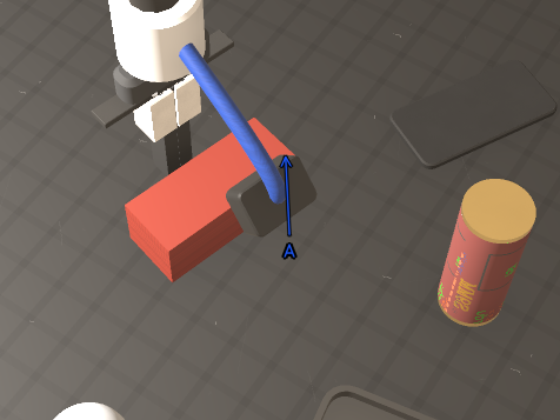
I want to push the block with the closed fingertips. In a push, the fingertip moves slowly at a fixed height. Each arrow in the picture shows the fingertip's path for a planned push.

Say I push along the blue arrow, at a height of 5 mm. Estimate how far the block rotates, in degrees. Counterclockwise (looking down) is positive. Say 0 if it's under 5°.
27
